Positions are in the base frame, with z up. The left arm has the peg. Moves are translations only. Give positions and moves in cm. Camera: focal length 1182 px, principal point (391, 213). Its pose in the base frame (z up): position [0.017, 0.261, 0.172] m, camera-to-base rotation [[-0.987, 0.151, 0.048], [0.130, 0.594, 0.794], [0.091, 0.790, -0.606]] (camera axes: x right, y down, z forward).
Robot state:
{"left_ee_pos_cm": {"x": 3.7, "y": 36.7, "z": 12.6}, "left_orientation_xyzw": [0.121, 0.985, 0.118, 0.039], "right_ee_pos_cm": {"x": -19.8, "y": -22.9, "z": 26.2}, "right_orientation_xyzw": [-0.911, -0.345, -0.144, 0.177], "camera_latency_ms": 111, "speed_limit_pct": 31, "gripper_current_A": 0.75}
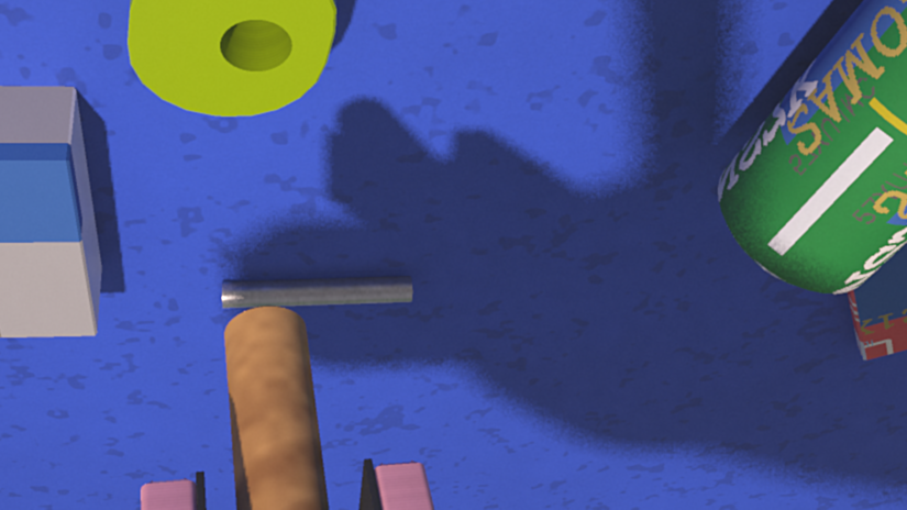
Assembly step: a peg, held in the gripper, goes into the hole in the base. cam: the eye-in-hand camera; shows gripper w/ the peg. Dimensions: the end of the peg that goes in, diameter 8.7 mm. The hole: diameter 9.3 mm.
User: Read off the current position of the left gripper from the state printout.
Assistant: {"x": 3.7, "y": 36.7, "z": 12.6}
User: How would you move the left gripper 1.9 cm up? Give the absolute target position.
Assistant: {"x": 3.7, "y": 36.7, "z": 14.5}
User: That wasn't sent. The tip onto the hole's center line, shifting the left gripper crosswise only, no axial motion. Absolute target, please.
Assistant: {"x": 3.7, "y": 36.7, "z": 12.6}
